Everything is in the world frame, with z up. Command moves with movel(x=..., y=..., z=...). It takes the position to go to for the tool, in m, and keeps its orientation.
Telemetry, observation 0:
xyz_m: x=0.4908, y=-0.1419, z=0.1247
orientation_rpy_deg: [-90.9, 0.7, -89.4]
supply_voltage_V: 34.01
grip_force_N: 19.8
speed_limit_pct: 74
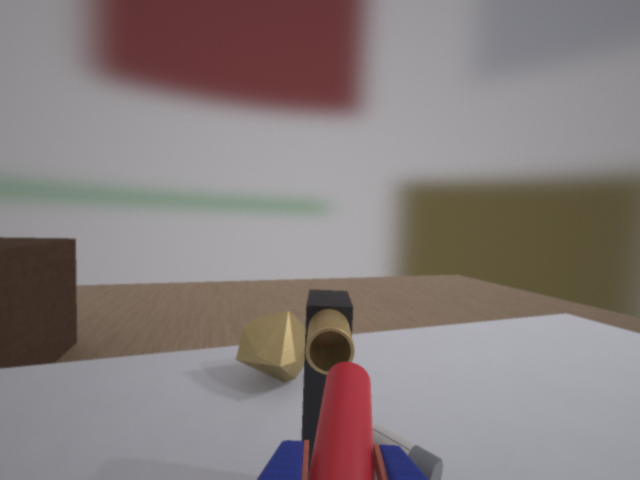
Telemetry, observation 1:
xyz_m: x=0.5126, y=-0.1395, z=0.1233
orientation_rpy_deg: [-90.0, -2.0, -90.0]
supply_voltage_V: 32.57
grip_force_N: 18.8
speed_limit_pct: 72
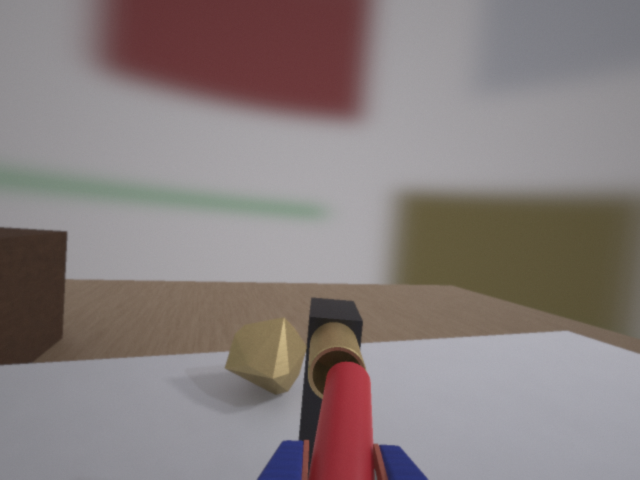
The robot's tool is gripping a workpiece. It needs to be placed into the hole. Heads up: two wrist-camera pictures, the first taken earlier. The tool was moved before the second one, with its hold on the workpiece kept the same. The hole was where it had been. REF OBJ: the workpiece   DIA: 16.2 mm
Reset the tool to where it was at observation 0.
movel(x=0.4908, y=-0.1419, z=0.1247)
